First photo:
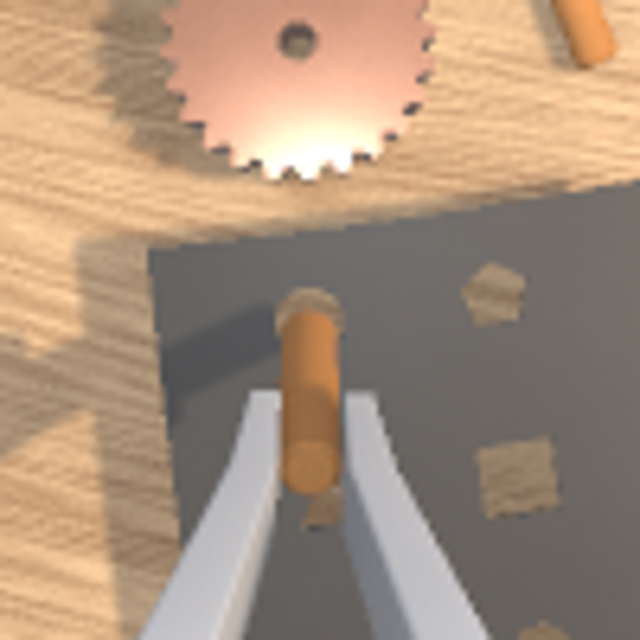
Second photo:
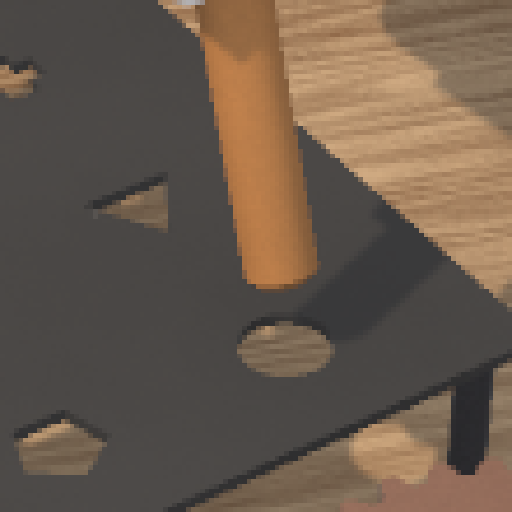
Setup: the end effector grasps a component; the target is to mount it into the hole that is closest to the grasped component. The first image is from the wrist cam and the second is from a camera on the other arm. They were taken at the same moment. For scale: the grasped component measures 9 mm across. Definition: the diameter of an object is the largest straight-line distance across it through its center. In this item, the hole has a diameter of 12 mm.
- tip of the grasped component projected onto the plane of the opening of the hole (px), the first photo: (309, 328)
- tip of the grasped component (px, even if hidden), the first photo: (308, 331)
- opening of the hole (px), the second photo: (285, 344)
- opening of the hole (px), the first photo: (309, 321)

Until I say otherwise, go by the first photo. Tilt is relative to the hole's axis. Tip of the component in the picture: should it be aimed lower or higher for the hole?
lower

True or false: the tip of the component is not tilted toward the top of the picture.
False
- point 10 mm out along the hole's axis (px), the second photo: (287, 281)
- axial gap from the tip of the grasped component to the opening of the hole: 9.4 mm
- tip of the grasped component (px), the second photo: (282, 279)
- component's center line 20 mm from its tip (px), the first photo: (309, 383)
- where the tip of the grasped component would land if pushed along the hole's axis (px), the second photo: (281, 338)
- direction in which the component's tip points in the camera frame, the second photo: [0.20, 0.87, 0.44]

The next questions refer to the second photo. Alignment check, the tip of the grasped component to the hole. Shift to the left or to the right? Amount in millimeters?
0.5 mm right

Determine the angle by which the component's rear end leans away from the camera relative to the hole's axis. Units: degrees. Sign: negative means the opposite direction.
+17
